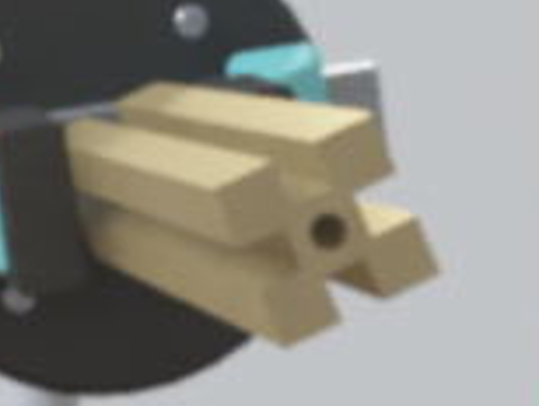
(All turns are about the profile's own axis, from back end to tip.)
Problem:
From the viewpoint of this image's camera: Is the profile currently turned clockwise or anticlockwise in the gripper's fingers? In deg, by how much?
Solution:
16° anticlockwise
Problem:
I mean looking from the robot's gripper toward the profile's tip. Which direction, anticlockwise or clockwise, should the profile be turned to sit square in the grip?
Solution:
anticlockwise
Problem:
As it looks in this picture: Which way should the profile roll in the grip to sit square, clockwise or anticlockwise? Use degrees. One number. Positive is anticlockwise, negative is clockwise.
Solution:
-16
